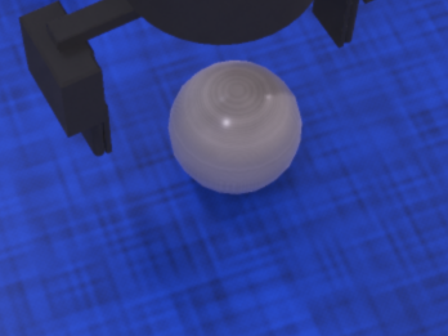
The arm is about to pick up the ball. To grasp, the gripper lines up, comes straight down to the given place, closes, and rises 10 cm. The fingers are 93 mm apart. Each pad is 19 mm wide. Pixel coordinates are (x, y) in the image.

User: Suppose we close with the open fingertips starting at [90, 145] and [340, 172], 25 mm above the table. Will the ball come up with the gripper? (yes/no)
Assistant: yes
